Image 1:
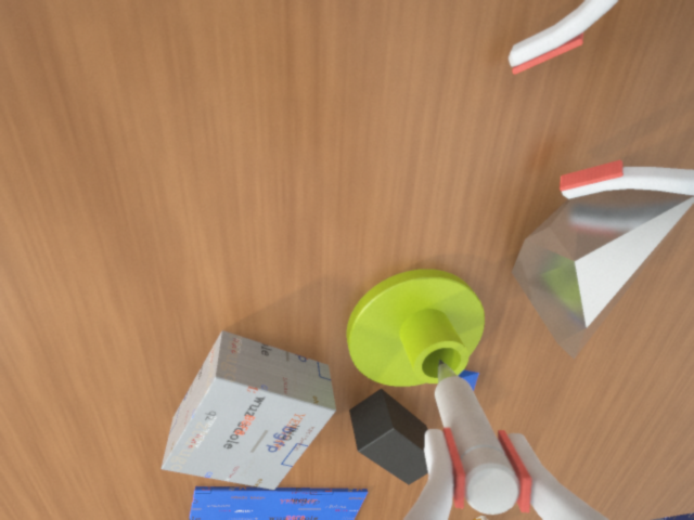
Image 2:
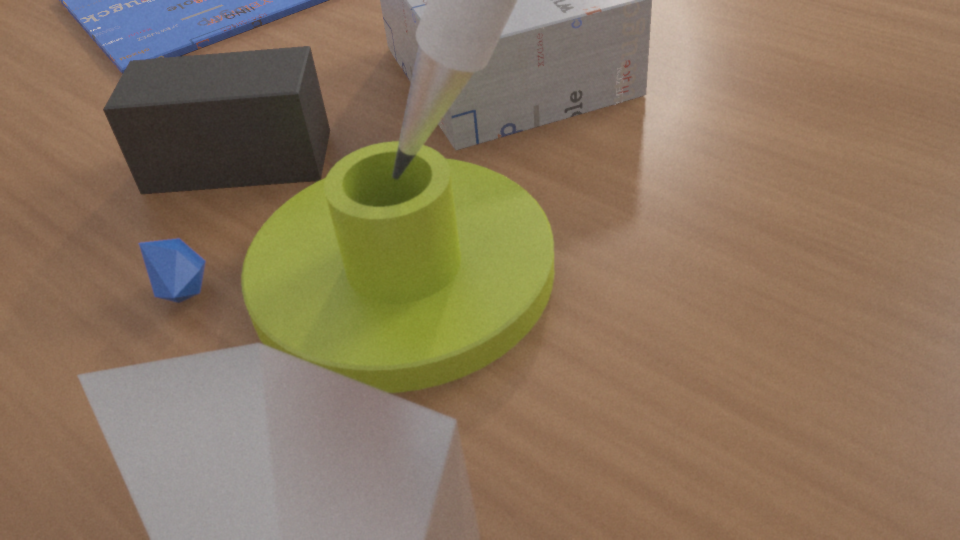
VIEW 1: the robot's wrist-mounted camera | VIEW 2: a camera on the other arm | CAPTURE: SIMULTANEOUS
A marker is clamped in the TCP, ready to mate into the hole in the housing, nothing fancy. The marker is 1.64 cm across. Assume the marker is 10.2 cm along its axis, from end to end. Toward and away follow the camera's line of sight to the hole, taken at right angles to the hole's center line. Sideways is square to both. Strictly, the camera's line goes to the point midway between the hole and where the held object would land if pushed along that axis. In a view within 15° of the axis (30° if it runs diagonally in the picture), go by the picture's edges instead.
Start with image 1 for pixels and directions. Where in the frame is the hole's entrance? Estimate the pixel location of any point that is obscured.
[441, 363]
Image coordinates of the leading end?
[440, 361]
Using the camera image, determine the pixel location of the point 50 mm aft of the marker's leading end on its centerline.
[458, 406]
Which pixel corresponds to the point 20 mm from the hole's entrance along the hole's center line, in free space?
[455, 391]
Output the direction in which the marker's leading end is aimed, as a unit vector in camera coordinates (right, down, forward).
[0.08, -0.12, 0.99]
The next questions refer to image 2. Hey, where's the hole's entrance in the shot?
[387, 178]
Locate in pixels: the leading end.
[395, 177]
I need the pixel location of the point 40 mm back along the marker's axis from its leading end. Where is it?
[453, 43]
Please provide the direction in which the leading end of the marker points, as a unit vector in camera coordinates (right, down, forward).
[-0.37, 0.63, 0.68]
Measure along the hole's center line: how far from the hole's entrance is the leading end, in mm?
0.5 mm
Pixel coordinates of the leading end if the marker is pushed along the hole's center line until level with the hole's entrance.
[395, 178]
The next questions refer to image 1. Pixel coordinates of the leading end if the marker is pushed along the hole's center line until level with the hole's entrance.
[440, 360]
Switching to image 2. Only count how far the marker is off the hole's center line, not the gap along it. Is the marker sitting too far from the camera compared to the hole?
No
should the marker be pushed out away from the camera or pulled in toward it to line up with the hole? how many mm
pushed out away from the camera, 0.9 mm
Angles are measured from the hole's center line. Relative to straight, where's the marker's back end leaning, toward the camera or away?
It's leaning toward the camera.
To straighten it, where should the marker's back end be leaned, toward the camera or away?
It should be leaned away from the camera.
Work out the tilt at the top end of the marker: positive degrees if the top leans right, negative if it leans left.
+25.3°
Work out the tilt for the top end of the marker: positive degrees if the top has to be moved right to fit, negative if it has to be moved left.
-25.3°
